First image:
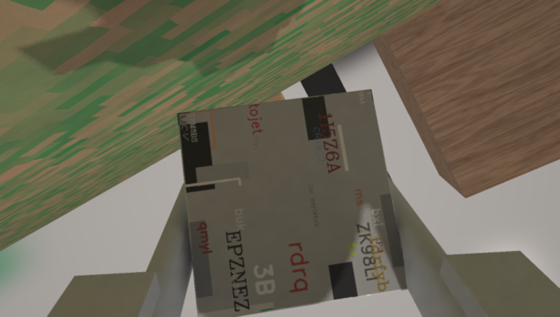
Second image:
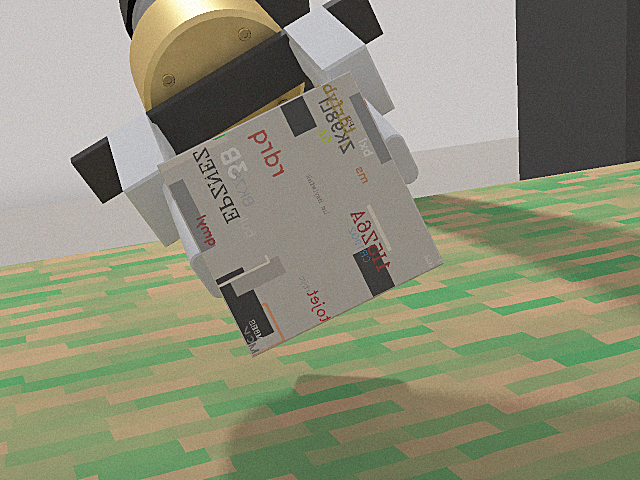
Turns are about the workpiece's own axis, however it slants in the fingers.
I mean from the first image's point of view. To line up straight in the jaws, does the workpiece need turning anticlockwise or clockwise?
Clockwise
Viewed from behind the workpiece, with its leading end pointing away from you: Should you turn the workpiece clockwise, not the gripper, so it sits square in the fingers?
Yes
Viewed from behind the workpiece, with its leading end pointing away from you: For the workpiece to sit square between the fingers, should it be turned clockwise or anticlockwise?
Clockwise
